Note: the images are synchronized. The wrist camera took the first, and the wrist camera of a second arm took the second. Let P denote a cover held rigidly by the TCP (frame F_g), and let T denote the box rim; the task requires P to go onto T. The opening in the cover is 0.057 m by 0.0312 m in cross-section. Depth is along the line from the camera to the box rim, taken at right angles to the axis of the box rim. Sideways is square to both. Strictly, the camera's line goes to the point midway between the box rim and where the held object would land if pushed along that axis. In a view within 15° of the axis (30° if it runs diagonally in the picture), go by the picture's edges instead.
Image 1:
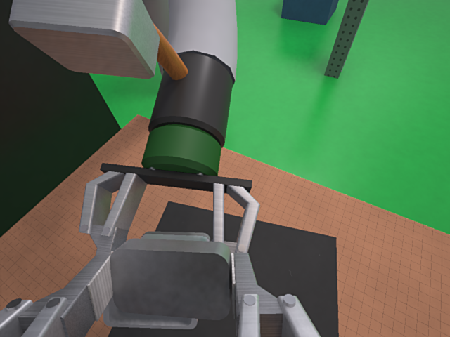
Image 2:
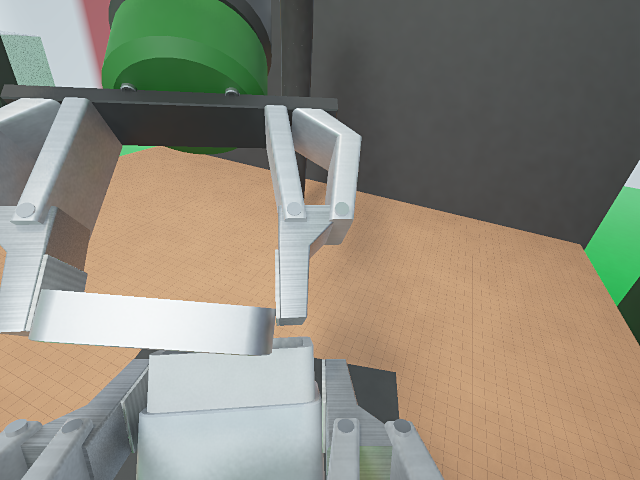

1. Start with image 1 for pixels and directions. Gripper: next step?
Tilt the cover's rear end 5° right and 5° to the near side, pivoting on its leading end. Roll it 3° clockwise, as seen from its rear end. Move the cover 5.6 mm left and 29.0 mm to the far side. Then push it straight on.
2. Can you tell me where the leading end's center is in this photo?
(176,270)
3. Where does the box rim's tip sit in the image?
(150,304)
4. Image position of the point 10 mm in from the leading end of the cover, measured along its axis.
(170,281)
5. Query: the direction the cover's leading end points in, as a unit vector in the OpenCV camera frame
[0.13, -0.14, 0.98]
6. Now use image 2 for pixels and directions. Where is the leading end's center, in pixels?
(169,342)
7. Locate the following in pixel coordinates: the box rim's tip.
(238,344)
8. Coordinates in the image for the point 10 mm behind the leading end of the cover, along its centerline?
(175,308)
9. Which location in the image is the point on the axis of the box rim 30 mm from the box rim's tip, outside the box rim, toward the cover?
(238,265)
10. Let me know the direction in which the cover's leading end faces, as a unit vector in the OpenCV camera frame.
[-0.08, 0.97, -0.22]
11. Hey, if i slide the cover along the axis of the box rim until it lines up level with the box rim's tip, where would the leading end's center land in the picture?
(169,360)
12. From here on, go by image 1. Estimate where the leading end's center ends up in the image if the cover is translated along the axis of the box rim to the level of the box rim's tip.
(178,265)
